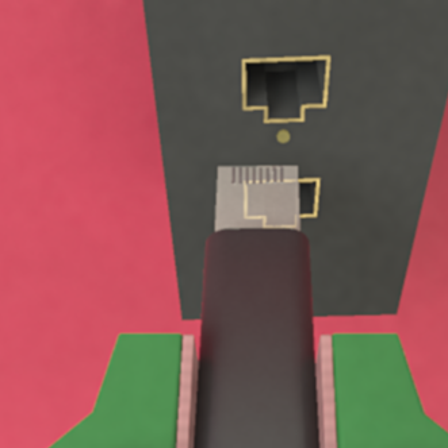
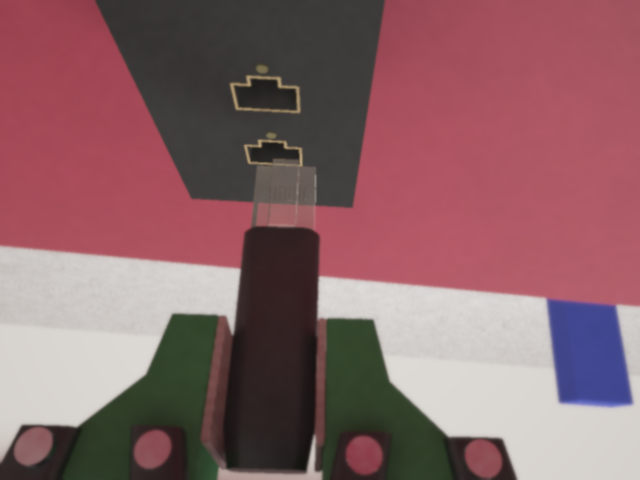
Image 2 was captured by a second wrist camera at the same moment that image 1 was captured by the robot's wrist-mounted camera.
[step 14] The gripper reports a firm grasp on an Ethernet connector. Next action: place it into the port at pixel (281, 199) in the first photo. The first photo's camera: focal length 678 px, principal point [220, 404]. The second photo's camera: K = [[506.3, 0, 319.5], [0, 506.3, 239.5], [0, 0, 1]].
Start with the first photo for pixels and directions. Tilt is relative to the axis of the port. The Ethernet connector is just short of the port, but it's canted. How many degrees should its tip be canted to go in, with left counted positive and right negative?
+2°
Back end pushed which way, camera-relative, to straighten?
Toward the camera.
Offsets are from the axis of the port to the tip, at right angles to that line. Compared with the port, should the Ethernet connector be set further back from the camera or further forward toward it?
Further back
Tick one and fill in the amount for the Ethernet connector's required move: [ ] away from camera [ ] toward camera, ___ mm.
Away from camera, 11 mm
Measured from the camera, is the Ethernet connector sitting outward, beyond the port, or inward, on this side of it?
Inward
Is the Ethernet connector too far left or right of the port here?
left
